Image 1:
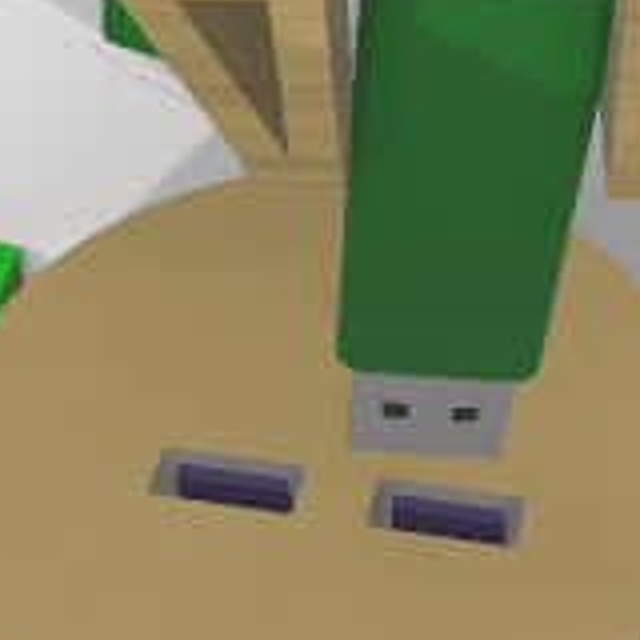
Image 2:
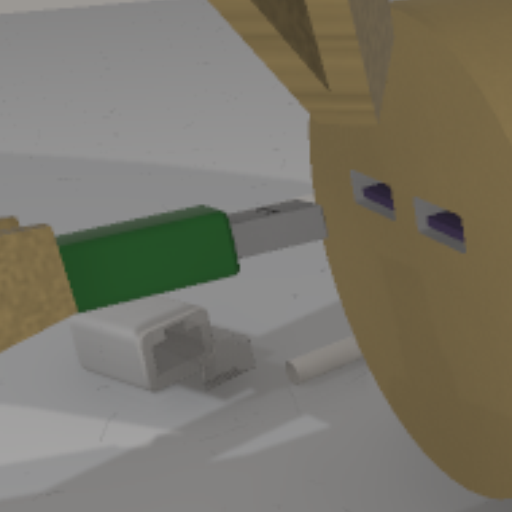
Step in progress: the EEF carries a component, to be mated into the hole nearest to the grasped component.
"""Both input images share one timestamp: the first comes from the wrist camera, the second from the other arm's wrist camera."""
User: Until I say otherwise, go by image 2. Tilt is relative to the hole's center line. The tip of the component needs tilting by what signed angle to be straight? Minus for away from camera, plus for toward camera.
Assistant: -6.1°
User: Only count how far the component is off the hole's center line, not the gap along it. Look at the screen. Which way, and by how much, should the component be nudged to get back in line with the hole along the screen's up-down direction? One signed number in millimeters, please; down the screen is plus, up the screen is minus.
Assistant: -0.9 mm
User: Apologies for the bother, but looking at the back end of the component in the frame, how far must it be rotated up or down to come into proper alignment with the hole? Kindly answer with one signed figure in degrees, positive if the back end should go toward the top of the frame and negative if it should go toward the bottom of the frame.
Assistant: -2.6°
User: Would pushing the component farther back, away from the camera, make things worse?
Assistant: No
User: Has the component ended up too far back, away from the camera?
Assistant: No
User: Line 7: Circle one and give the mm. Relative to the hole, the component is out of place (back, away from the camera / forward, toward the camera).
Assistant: Forward, toward the camera, 1.5 mm
